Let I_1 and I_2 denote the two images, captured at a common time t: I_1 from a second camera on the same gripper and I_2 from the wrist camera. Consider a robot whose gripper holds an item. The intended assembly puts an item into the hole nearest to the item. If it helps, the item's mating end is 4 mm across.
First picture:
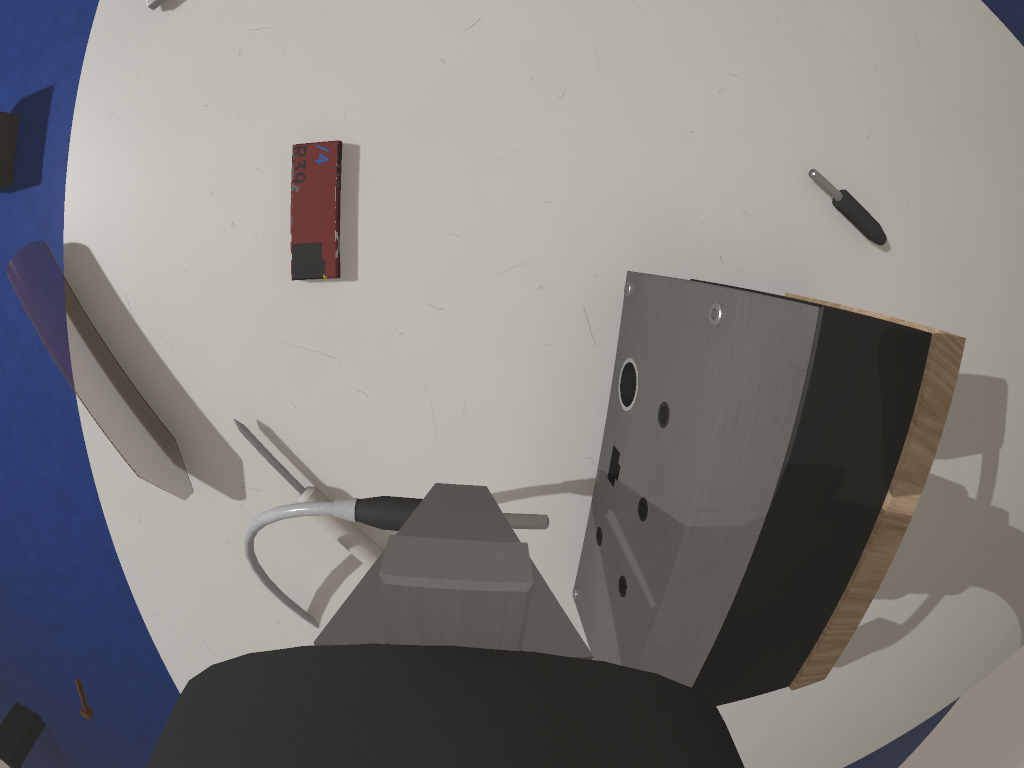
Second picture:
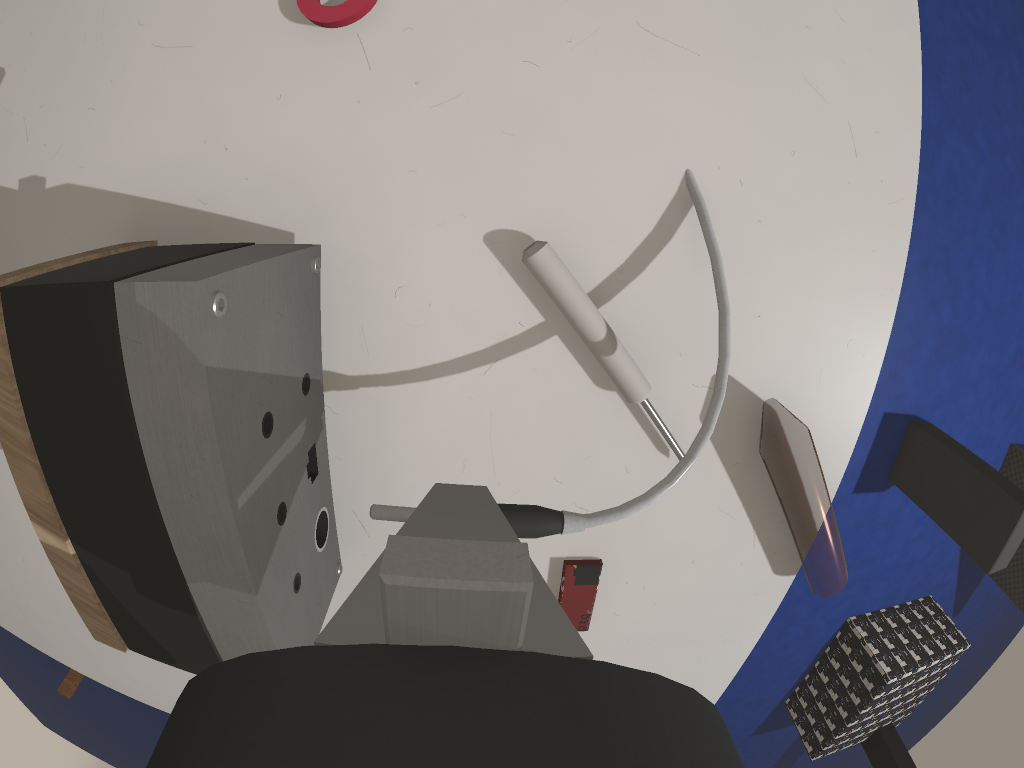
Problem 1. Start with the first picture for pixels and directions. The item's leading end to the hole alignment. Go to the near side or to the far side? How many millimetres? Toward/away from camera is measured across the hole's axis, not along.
Near side, 3 mm
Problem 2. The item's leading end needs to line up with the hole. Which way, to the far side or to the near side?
Near side
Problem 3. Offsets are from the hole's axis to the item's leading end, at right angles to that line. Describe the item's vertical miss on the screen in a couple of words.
Too far down
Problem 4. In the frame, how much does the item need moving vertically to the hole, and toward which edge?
3 mm, toward the top edge
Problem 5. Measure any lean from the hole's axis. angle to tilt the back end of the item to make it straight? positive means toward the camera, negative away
+2°
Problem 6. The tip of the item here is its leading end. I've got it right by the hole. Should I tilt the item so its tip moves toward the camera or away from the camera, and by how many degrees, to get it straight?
Tip away from the camera, 2°
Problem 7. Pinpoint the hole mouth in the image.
[642, 509]
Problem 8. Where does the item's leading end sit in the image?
[548, 522]
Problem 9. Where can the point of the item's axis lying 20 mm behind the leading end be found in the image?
[470, 519]
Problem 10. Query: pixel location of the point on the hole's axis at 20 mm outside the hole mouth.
[571, 509]
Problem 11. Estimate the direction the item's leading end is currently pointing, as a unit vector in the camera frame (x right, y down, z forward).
[0.99, 0.07, 0.09]
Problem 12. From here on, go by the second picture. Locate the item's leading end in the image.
[370, 511]
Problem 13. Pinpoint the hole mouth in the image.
[281, 513]
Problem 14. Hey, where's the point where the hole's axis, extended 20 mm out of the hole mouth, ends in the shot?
[351, 523]
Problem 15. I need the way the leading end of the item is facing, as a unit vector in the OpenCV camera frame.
[-0.99, -0.07, -0.09]
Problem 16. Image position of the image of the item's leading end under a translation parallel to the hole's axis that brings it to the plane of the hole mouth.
[280, 499]
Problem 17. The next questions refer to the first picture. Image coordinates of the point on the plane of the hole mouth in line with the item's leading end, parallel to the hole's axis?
[638, 521]
